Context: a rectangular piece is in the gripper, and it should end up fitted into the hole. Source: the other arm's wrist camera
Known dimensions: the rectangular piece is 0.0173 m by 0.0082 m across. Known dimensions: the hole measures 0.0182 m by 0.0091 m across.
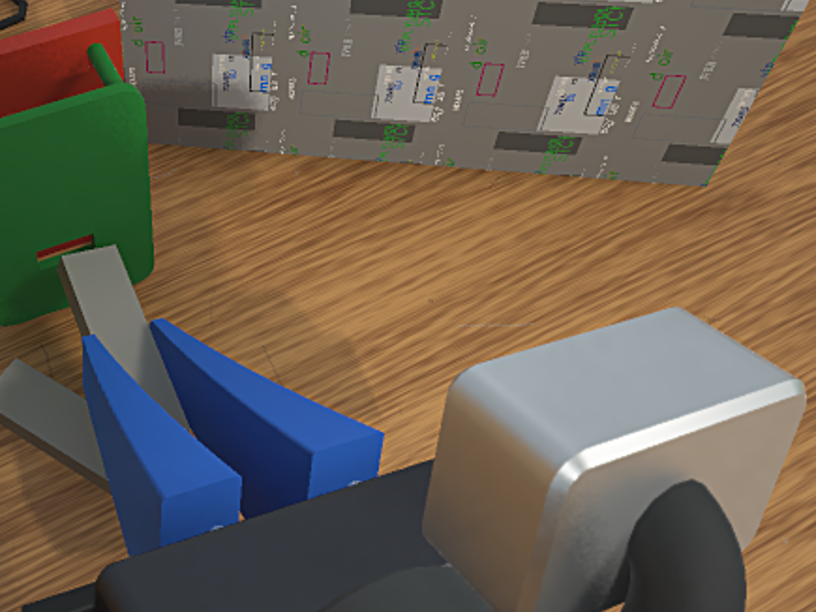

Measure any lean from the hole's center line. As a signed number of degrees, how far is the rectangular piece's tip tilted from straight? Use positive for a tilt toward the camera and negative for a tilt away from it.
+11°

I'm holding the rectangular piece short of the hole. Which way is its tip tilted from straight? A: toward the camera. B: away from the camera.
A

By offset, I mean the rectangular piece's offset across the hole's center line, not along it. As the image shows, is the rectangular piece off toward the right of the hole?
Yes

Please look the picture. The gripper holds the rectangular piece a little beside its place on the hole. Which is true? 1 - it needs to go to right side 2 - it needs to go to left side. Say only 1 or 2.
2

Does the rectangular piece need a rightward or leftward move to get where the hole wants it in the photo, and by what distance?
Leftward, 5 mm

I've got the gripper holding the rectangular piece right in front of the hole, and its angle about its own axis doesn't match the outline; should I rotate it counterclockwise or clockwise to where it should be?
Rotate it 12° counterclockwise.

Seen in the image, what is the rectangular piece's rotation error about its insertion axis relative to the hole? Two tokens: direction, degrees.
clockwise 12
